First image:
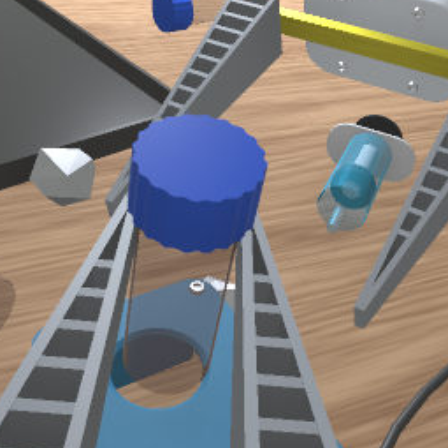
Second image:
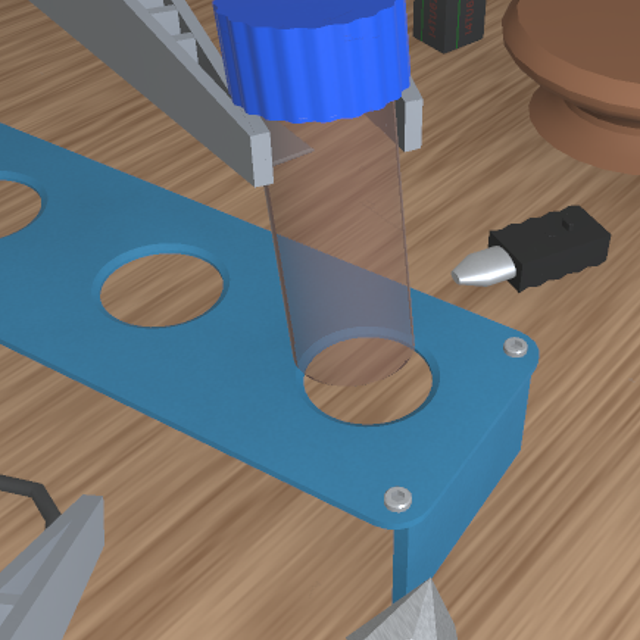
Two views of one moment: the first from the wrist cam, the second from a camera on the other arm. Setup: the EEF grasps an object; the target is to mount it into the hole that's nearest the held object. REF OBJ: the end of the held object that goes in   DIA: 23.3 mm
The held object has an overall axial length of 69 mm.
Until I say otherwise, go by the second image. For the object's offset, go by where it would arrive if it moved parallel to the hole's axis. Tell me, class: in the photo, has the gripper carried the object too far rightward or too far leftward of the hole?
It has carried it too far leftward.
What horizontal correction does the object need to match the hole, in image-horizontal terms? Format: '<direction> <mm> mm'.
right 3 mm
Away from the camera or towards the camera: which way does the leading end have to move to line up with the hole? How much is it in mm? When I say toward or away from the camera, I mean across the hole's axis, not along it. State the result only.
0 mm
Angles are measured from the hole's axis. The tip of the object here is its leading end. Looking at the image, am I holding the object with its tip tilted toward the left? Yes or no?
No
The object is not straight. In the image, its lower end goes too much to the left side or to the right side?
right
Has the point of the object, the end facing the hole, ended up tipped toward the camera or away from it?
Toward the camera
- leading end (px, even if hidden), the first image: (166, 356)
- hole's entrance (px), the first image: (157, 366)
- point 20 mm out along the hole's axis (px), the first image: (163, 310)
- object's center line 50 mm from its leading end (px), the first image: (189, 219)
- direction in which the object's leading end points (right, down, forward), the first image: [-0.17, 0.83, 0.54]
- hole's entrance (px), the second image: (368, 374)
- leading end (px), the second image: (354, 351)
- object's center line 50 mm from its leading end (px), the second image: (323, 110)
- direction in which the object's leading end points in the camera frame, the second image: [0.03, 0.79, 0.61]
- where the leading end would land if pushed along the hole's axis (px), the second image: (354, 372)
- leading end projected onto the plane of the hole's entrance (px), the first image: (165, 372)
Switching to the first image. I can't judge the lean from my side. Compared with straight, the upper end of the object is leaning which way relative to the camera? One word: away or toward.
toward
